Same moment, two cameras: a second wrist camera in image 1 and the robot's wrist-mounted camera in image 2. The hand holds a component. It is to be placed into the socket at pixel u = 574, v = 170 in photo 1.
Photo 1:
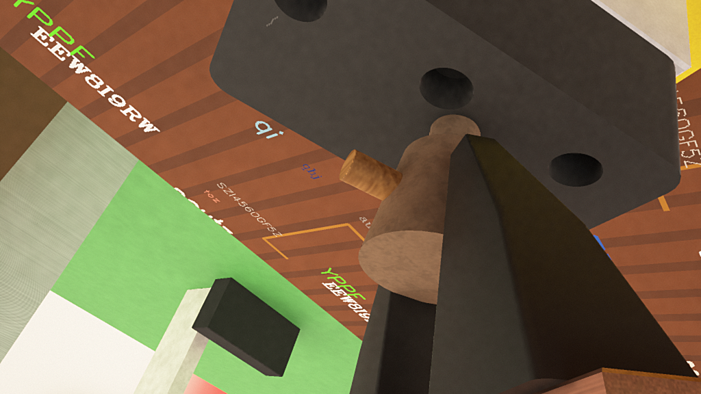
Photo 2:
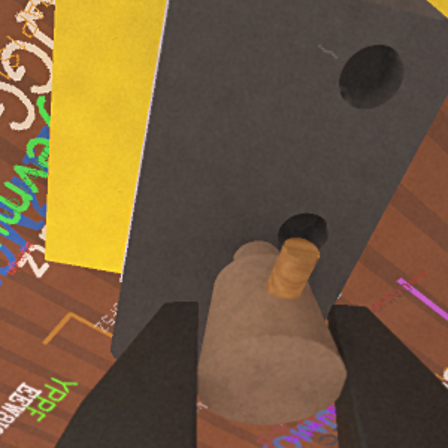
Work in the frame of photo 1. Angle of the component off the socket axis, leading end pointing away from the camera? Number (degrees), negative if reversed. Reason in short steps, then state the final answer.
Leading end at (455, 131)
30 mm back along its center line: (434, 251)
If it were straight, that would be at (424, 247)
The difference has a component of 2.0 px away from the camera
At about 2.87 px/mm, that's 2.0 / 2.87 = 0.7 mm
Its rear end leans asin(0.7 / 30) = 1° that way, so its leading end points toward the camera
Answer: -1
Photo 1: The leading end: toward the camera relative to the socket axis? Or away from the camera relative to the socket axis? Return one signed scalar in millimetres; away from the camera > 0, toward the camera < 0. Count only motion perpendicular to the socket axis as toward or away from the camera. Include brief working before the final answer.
Photo 1: leading end at (455, 131), socket at (574, 170)
Photo 2: leading end at (256, 258), socket at (257, 340)
Let g be the gap along the axis, d the offset away from photo 1's camera, and s the offset to the right in photo 1
s ≈ -25.6 mm
In photo 1 it looks -6.8 mm out along the axis: 0.75 g + 0.65 d + 0.09 s = -6.8
In photo 2 it looks 1.7 mm across the axis (right is positive): -0.98 d + 0.22 s = 1.7
Solving: g = 0.5 mm, d = -7.5 mm
Answer: -7.5
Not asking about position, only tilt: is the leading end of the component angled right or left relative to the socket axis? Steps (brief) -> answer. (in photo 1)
Leading end at (455, 131)
30 mm back along its center line: (434, 251)
If it were straight, that would be at (424, 247)
The difference has a component of 9.7 px right
At about 5.48 px/mm, that's 9.7 / 5.48 = 1.8 mm
Its rear end leans asin(1.8 / 30) = 3° that way, so its leading end points left
Answer: left
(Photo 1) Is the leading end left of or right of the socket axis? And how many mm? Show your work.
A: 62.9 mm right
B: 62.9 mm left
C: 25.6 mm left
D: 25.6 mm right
Leading end at (455, 131), socket at (574, 170)
Gap along the axis ≈ 0.5 mm
Pushed straight in, it lands at (455, 129)
Its miss has a component of 124.5 px left
Scale that way ≈ 4.87 px/mm
Offset = 124.5 / 4.87 = 25.6 mm
Answer: C
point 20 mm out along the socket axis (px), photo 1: (567, 248)
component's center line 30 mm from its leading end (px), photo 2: (267, 365)
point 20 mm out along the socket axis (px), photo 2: (263, 403)
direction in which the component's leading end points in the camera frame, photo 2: [0.03, -0.73, 0.69]
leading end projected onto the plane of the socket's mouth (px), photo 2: (256, 257)
